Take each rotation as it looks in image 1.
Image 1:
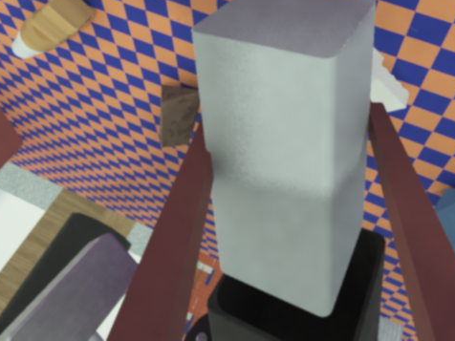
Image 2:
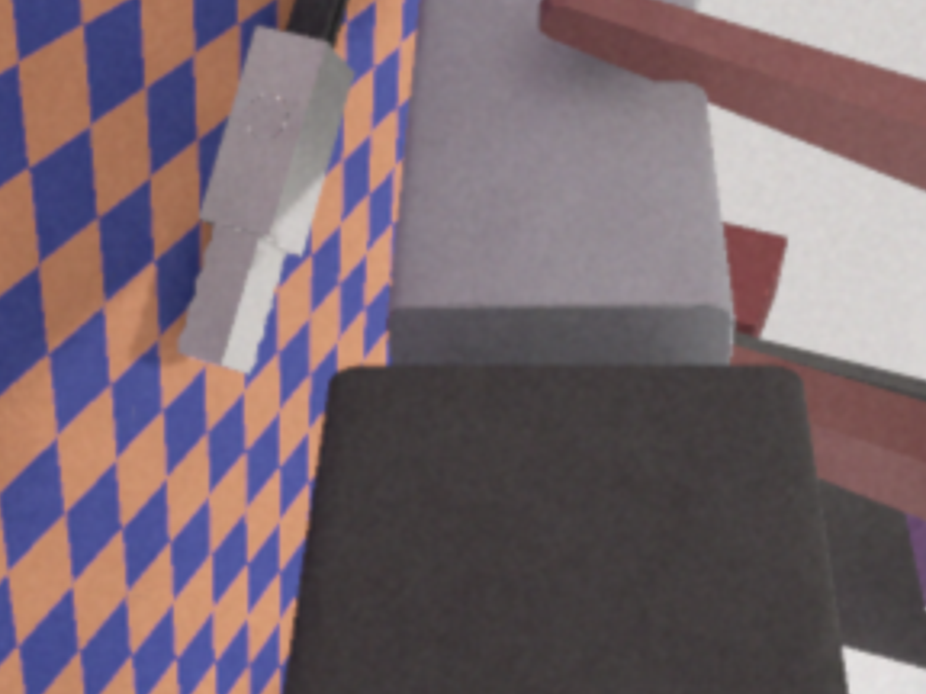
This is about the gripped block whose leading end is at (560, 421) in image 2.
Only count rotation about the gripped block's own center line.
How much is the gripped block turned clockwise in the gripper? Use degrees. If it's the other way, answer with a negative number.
+25
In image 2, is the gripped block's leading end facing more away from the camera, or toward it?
Toward
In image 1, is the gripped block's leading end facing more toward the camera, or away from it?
Away
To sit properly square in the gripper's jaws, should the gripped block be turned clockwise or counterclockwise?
Counterclockwise
